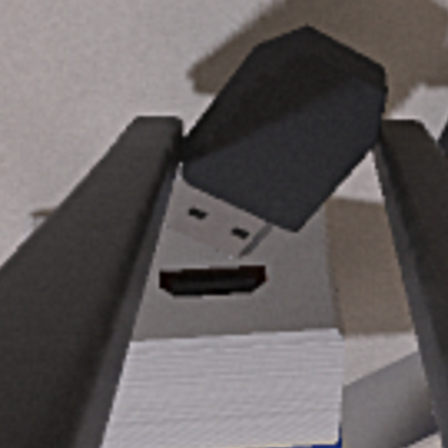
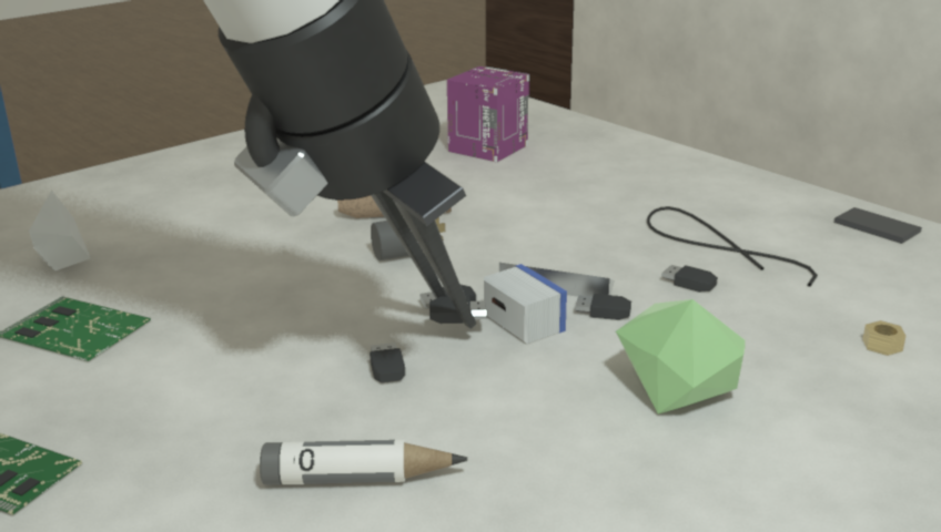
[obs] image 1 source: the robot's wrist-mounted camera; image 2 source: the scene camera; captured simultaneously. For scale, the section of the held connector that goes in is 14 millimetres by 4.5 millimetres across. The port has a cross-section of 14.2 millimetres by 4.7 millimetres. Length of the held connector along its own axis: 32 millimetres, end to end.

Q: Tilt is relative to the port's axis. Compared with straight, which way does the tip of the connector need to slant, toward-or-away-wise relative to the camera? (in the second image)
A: Away from the camera
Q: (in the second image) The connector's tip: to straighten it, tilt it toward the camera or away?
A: Away, by 28°.
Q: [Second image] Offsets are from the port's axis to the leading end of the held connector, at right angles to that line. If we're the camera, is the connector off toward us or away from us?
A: toward us
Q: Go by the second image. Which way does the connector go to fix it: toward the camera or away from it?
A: Away from the camera, 1.0 mm.
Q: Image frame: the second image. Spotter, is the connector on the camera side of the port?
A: Yes
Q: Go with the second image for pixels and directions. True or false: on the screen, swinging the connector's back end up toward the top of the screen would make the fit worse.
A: True
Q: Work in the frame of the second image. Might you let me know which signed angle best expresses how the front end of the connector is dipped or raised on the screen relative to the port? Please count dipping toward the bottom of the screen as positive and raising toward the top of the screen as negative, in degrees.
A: +17°
